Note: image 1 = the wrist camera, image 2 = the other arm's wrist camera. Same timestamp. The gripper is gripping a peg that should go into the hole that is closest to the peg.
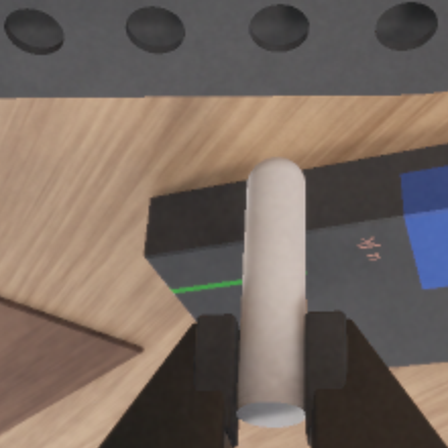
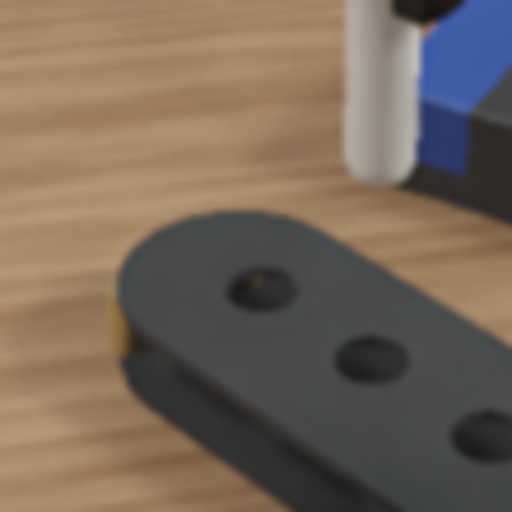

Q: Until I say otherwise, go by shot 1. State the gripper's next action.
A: It's lined up and straight, so push it straight in.
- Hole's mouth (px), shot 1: (279, 29)
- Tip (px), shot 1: (276, 164)
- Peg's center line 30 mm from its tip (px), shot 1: (272, 346)
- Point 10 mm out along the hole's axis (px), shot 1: (278, 72)
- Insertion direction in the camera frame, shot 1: [0.05, -0.86, 0.50]
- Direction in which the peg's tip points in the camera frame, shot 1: [0.05, -0.86, 0.51]
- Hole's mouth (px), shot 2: (371, 360)
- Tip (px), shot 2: (379, 180)
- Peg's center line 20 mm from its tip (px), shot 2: (382, 42)
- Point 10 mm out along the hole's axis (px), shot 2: (372, 299)
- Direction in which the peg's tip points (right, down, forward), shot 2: [0.01, 0.80, 0.60]
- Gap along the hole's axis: 28.2 mm
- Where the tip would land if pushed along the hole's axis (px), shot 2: (374, 359)
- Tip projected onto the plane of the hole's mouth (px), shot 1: (278, 31)
